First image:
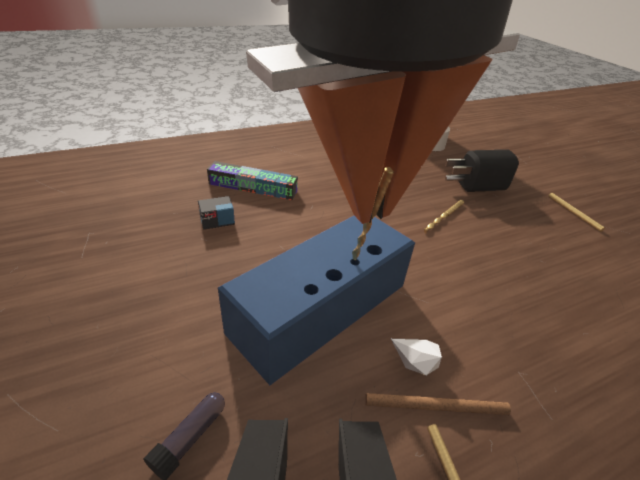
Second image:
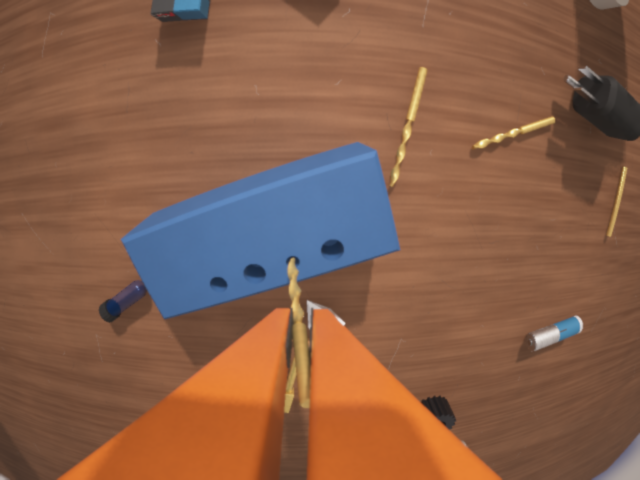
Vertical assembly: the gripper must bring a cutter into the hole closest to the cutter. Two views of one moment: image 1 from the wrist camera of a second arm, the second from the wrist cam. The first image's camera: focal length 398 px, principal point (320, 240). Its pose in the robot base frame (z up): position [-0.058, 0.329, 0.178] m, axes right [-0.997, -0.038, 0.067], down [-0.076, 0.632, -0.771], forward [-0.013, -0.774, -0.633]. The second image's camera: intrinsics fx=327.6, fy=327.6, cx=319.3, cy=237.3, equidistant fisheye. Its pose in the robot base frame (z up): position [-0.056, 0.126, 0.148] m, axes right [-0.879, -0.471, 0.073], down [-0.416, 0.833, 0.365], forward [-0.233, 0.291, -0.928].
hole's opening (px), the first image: (355, 261)
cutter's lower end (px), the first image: (354, 257)
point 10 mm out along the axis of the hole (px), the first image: (357, 247)
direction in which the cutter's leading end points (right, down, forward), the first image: [-0.20, 0.66, 0.72]
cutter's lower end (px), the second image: (292, 262)
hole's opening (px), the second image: (292, 262)
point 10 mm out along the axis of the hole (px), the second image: (292, 274)
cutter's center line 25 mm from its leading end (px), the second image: (297, 309)
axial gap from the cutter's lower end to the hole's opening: 2.4 mm
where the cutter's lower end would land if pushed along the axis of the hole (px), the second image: (292, 259)
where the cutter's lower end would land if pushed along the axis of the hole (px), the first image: (353, 260)
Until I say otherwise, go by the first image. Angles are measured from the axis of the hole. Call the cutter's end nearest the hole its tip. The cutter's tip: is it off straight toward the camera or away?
Away, by 6.6°.
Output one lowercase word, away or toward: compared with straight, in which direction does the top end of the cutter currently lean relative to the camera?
toward
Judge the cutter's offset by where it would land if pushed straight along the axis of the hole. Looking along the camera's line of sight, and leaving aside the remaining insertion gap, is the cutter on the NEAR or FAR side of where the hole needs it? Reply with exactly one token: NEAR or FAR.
FAR
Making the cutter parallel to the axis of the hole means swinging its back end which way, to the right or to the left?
left
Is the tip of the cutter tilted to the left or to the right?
The tip is tilted to the left.
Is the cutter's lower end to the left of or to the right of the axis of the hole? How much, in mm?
left, 0.9 mm
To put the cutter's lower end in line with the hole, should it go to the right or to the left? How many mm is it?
right, 0.9 mm
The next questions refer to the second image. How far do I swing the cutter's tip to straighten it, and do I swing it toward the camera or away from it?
10.4°, away from the camera
